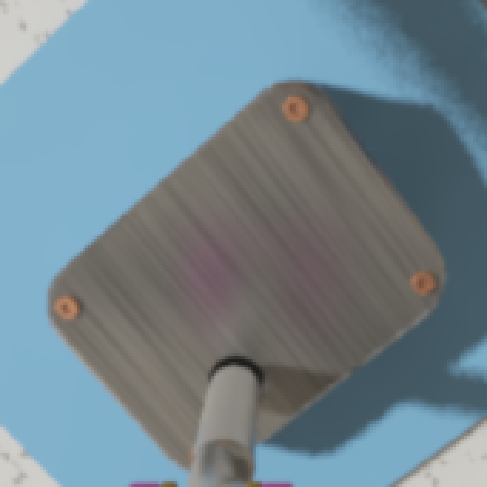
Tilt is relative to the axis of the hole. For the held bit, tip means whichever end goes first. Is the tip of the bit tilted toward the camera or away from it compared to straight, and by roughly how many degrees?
Away from the camera, 2°
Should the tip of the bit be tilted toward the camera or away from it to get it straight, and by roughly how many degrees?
Toward the camera, 2°
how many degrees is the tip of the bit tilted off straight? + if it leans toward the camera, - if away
-2°
